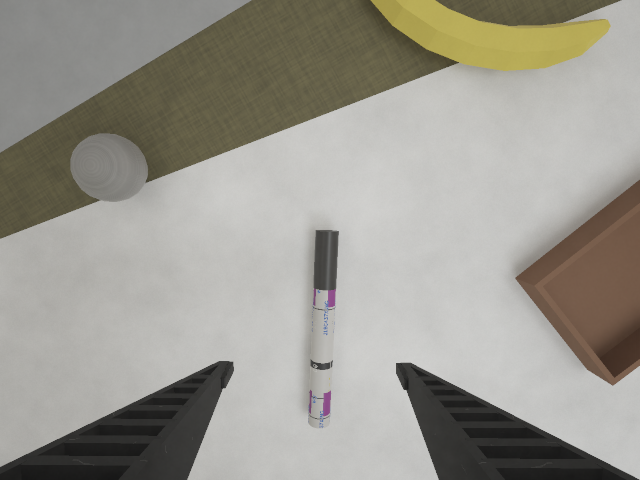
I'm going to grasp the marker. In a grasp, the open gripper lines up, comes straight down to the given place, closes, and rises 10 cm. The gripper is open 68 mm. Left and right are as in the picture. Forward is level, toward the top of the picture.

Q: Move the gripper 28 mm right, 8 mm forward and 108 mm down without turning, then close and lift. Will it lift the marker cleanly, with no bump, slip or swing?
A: Yes.

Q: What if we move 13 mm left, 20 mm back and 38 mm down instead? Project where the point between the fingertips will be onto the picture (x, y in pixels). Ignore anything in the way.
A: (289, 371)

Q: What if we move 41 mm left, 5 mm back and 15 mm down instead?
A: (225, 363)
